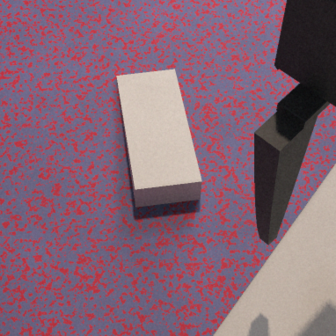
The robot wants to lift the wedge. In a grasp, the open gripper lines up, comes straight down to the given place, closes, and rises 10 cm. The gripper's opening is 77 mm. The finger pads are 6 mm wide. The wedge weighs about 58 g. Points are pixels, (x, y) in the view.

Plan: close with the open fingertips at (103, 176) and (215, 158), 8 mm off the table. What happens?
It's held firmly, and lifts cleanly.
